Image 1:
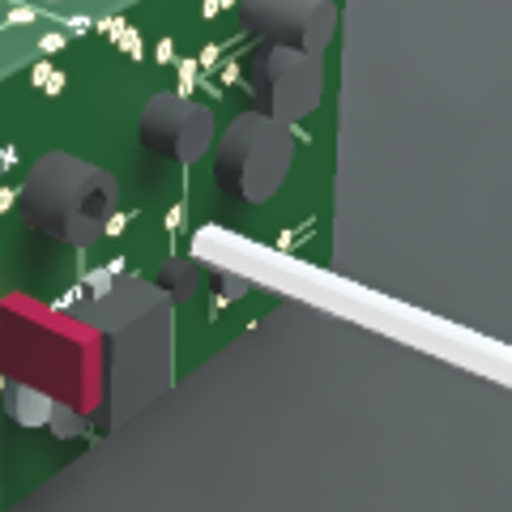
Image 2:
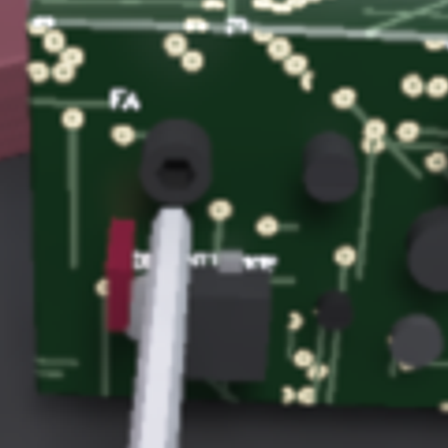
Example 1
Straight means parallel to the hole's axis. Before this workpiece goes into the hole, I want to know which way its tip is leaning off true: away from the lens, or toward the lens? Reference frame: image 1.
Away from the lens
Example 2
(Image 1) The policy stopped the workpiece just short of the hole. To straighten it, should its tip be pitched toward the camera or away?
Its tip should be pitched toward the camera.
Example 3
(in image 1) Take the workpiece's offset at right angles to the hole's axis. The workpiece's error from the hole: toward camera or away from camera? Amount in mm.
Toward camera, 1 mm.
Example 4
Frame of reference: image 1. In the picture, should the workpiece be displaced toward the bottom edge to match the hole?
Yes
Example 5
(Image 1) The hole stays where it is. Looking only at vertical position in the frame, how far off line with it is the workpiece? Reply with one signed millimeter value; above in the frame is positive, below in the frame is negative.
+1 mm
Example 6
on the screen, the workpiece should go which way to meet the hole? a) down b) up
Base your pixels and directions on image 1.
a
